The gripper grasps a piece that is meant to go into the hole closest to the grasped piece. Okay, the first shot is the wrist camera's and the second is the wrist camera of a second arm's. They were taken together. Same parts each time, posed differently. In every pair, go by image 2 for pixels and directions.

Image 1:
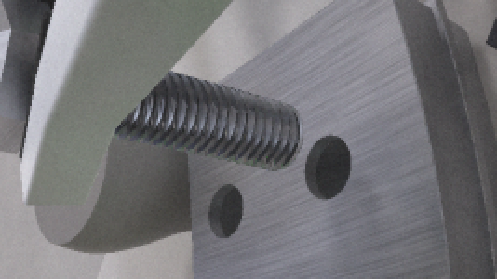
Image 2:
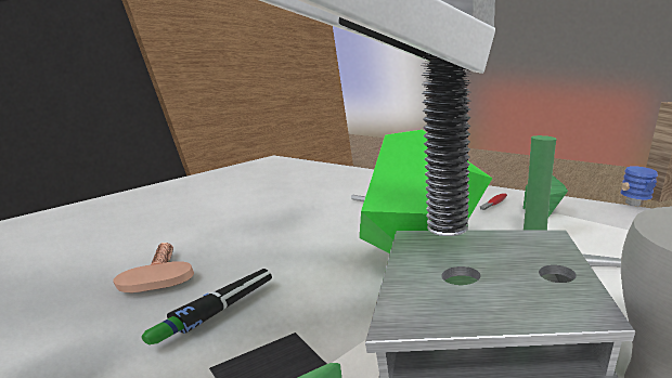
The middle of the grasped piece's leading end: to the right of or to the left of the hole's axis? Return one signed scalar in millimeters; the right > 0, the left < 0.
-4.9
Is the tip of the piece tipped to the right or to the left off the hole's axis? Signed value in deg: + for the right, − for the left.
-0.9

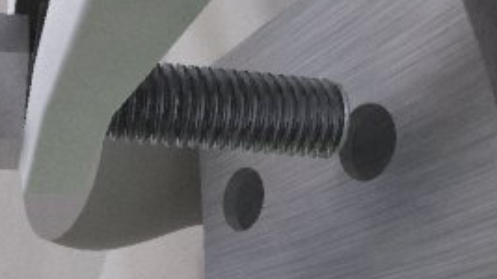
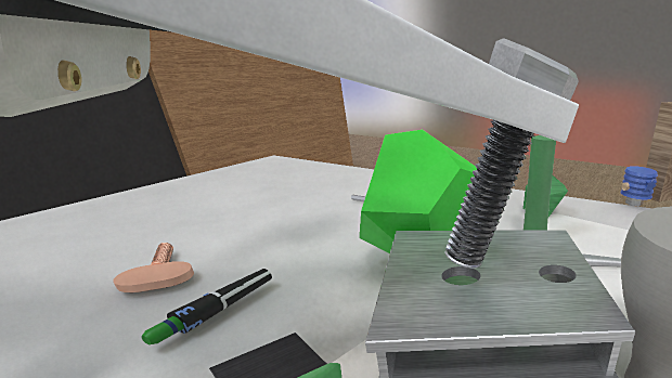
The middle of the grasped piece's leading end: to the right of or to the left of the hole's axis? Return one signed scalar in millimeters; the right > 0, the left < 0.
0.8
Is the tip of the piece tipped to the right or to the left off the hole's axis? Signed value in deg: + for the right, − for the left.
-19.2

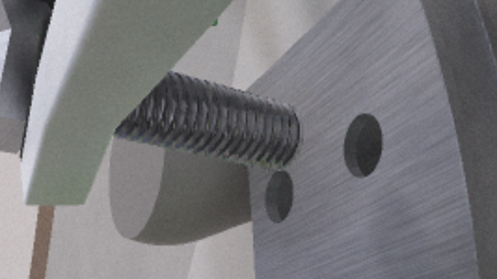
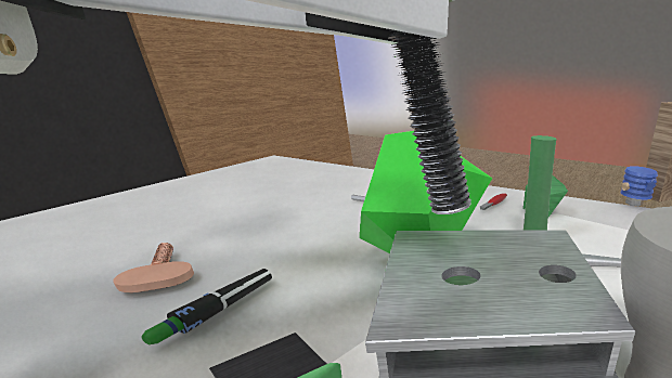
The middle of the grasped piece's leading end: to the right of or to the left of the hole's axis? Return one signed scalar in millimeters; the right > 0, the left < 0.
-3.4
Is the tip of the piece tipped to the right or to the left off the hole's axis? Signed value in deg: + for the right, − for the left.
10.9

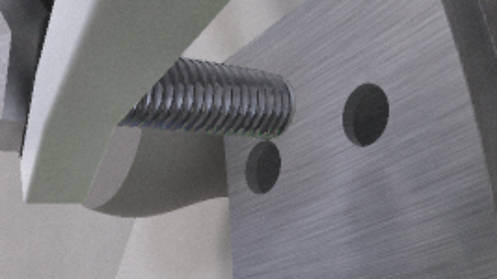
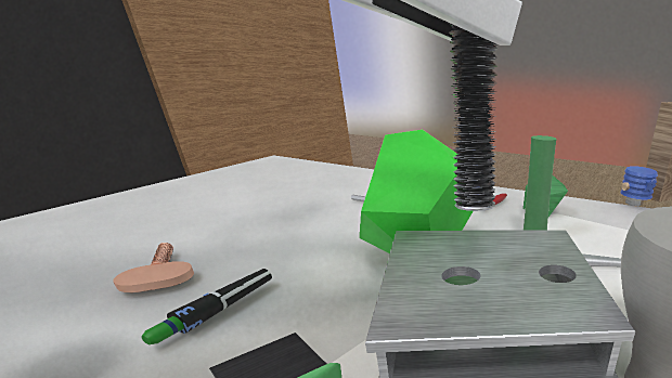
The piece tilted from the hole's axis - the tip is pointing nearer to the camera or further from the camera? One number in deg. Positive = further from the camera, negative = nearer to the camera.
-6.7
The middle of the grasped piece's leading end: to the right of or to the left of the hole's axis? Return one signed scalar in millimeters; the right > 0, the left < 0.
5.5
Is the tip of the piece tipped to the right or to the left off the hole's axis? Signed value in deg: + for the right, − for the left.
0.9

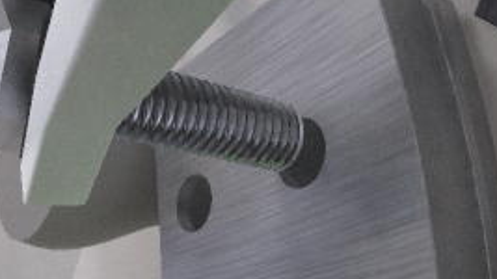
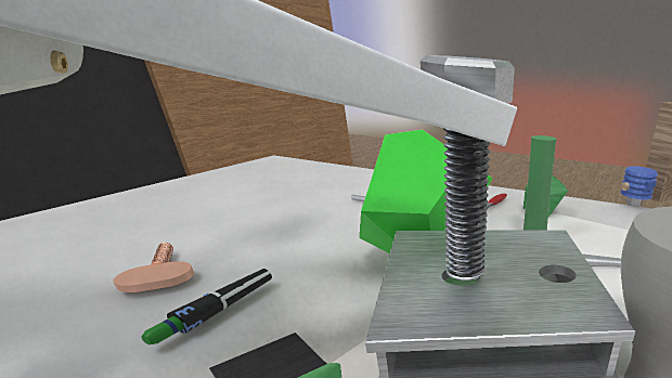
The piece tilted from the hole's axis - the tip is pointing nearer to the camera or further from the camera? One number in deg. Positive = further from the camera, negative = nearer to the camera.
1.2
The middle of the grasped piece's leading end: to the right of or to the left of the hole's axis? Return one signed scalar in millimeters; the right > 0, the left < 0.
1.7
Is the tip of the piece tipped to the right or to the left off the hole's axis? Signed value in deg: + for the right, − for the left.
-0.9
